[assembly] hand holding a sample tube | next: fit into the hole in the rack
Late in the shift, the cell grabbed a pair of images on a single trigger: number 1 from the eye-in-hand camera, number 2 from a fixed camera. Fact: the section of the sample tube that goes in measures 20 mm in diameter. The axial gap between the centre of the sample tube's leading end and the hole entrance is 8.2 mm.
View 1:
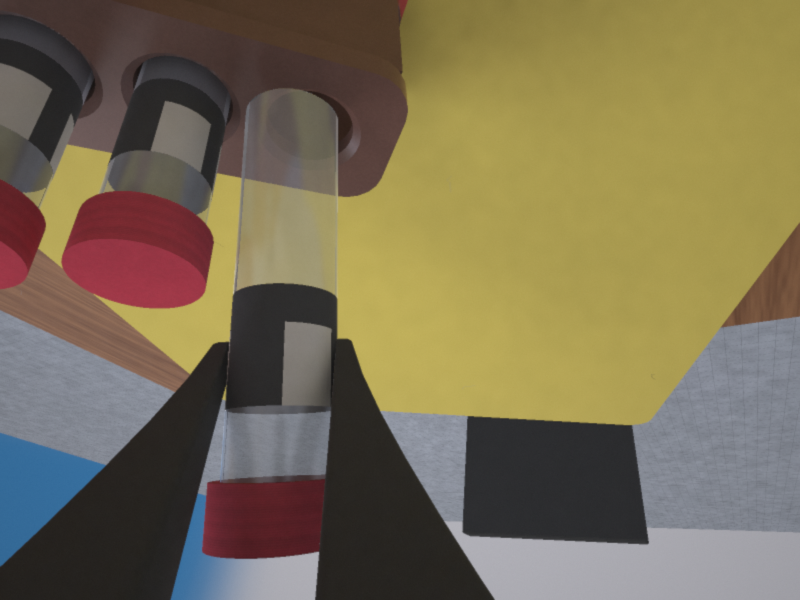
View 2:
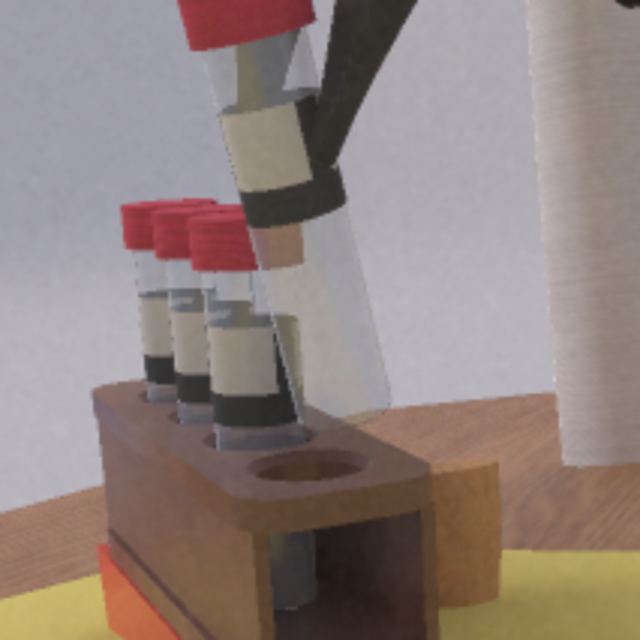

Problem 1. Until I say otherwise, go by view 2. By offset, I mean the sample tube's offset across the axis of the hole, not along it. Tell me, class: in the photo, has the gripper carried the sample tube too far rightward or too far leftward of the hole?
It has carried it too far rightward.
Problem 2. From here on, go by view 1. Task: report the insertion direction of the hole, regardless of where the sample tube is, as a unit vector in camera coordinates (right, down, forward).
[-0.04, -0.87, 0.49]
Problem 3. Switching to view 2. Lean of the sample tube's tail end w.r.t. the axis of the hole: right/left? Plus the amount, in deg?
Left, 10°
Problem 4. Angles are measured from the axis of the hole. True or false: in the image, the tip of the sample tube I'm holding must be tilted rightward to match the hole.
False
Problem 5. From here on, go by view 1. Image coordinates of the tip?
[293, 116]
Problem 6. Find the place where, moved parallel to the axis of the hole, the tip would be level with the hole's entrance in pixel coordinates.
[295, 92]
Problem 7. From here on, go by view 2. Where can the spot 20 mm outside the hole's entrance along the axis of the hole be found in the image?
[302, 367]
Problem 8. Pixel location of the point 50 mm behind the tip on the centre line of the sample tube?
[287, 174]
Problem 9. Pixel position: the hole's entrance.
[308, 464]
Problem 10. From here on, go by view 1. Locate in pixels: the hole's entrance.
[309, 133]
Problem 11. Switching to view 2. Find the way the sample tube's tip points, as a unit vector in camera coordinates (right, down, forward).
[0.21, 0.88, 0.43]
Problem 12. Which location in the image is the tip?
[346, 413]
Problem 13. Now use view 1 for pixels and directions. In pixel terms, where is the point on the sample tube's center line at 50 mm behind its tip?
[284, 336]
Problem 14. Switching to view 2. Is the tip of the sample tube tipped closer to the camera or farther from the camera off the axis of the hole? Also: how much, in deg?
Farther, 8°
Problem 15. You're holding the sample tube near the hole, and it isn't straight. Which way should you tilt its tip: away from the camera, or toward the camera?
toward
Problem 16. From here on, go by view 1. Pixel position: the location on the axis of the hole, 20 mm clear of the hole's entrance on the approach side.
[305, 193]
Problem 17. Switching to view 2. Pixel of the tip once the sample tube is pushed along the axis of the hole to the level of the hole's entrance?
[348, 452]
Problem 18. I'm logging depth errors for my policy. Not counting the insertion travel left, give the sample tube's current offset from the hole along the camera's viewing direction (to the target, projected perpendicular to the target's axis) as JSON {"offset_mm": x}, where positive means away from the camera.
{"offset_mm": 8.7}
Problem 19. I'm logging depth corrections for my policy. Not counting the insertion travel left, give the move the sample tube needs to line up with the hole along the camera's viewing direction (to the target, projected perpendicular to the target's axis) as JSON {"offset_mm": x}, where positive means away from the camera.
{"offset_mm": -8.7}
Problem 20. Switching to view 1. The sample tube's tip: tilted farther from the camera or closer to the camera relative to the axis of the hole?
Closer
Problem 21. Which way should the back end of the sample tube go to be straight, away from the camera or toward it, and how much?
Toward the camera, 12 degrees.
